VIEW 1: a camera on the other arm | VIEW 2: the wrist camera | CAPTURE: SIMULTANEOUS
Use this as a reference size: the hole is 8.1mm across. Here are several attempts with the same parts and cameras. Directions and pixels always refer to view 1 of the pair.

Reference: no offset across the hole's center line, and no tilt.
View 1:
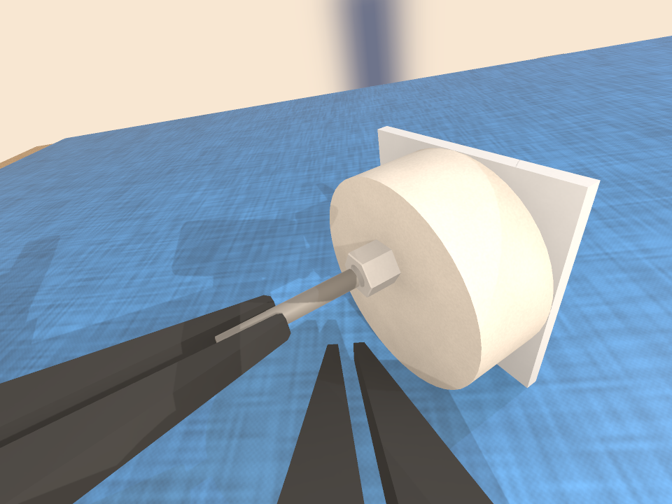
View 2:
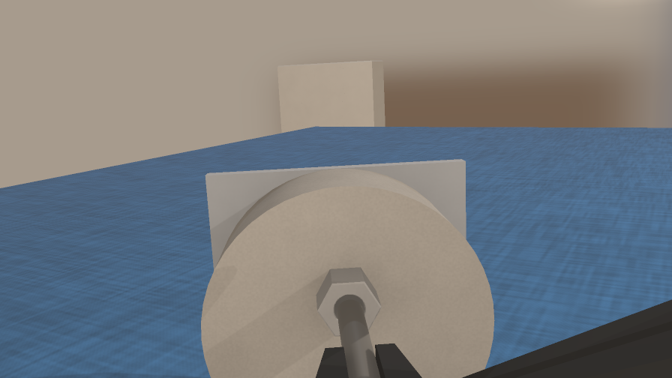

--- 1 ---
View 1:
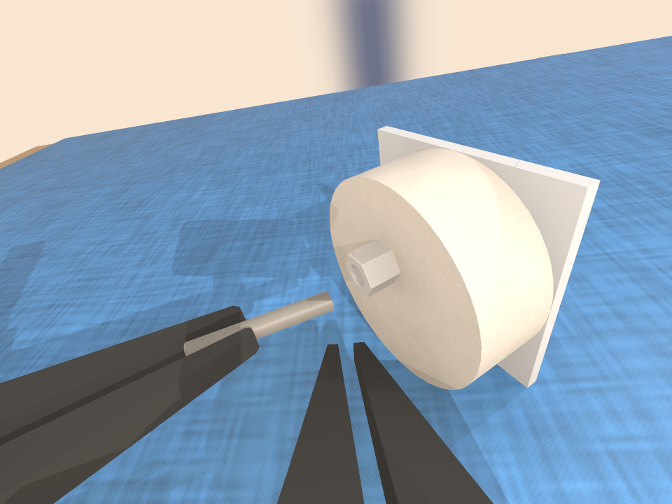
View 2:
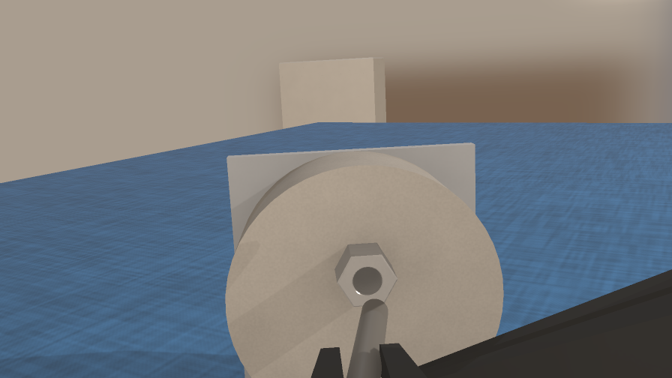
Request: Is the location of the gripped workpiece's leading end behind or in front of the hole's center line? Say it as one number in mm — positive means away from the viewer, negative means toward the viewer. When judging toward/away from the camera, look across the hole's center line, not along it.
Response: 2.3
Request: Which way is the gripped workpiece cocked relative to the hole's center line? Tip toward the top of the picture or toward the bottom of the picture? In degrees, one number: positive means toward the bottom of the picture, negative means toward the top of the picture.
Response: 7.5
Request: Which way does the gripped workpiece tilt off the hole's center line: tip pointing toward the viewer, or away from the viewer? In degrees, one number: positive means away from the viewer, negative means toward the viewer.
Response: -7.4
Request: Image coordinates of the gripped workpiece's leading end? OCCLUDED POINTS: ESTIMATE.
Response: x=330, y=300
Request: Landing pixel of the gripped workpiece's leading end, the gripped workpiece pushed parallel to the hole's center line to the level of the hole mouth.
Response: x=359, y=285
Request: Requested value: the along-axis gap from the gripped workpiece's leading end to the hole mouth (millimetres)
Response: 11.7 mm
